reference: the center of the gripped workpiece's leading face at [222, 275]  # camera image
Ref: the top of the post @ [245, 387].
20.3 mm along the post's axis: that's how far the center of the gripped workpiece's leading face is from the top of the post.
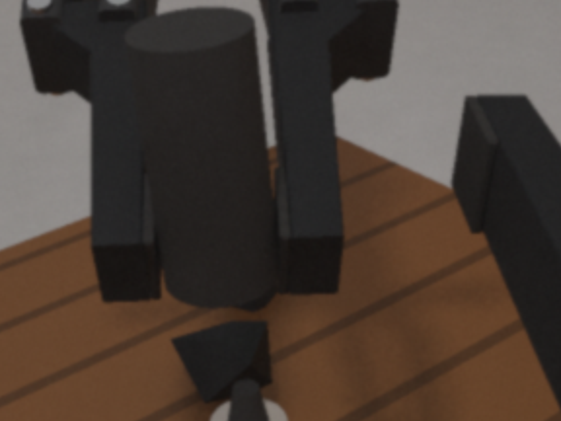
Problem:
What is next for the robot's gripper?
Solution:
Tilt the gripped workpiece's back end 2° right, pivoting on its leading end. Shift the gripped workpiece 2.5 mm right and 4.0 mm to the near side. Then push it straight on.
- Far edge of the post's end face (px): [245, 379]
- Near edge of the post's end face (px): [246, 396]
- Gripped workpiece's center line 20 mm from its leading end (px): [208, 168]
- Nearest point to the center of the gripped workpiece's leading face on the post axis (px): [238, 287]
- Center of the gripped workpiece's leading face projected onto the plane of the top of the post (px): [230, 374]
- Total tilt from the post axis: 2°
